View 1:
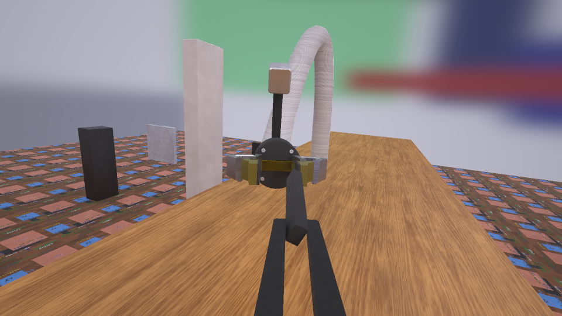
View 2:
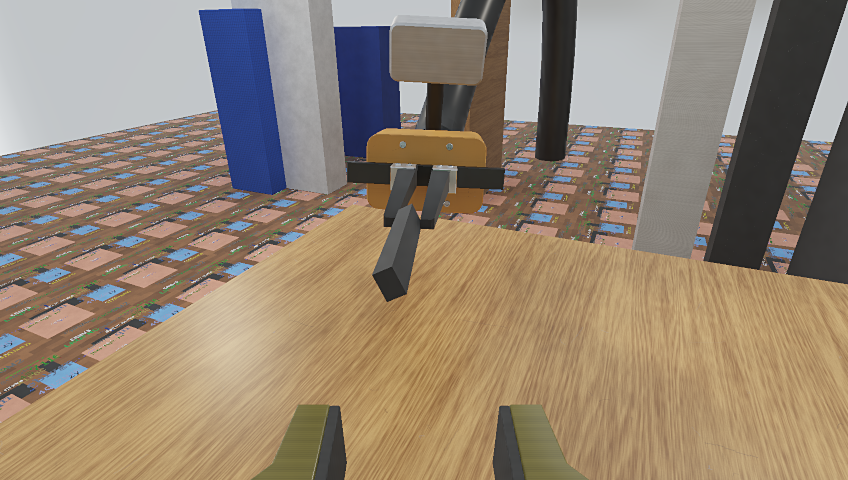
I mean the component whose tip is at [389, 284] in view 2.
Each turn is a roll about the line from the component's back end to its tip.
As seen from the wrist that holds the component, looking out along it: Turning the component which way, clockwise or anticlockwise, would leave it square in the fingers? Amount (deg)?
anticlockwise, 28°
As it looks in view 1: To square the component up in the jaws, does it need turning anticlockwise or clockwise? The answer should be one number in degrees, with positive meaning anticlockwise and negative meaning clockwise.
28
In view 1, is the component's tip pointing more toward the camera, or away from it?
away
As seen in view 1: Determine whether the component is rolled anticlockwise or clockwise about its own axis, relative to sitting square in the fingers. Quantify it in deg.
clockwise, 28°
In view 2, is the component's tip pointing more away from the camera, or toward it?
toward
